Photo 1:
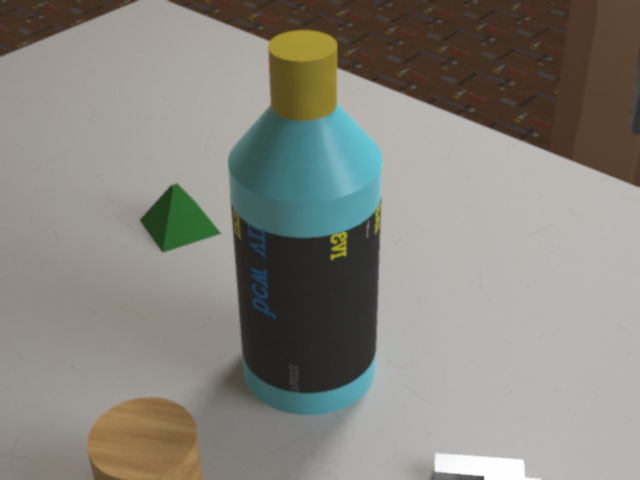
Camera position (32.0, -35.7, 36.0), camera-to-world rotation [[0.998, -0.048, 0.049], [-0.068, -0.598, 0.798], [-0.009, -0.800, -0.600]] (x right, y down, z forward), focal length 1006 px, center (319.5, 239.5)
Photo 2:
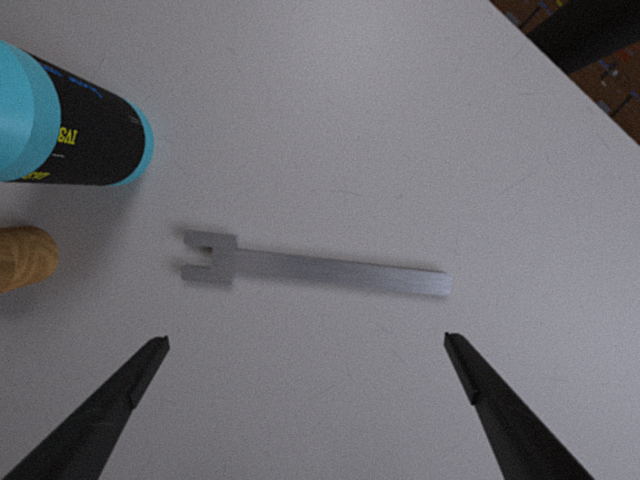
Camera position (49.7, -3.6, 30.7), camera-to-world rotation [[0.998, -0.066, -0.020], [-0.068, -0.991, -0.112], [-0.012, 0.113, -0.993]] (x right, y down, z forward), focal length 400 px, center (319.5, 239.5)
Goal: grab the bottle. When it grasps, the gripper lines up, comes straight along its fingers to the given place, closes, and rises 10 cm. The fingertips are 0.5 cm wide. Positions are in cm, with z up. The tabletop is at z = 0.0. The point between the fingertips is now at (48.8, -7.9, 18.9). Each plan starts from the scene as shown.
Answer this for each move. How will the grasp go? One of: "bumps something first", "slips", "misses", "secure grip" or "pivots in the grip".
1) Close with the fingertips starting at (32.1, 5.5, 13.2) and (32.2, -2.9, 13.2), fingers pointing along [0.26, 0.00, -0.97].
slips
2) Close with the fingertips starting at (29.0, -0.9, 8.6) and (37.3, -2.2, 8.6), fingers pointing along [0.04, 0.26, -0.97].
slips
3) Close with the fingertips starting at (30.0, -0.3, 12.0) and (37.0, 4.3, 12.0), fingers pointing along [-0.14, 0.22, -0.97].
secure grip
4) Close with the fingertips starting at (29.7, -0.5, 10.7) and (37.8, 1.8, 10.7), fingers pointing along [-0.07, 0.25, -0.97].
secure grip
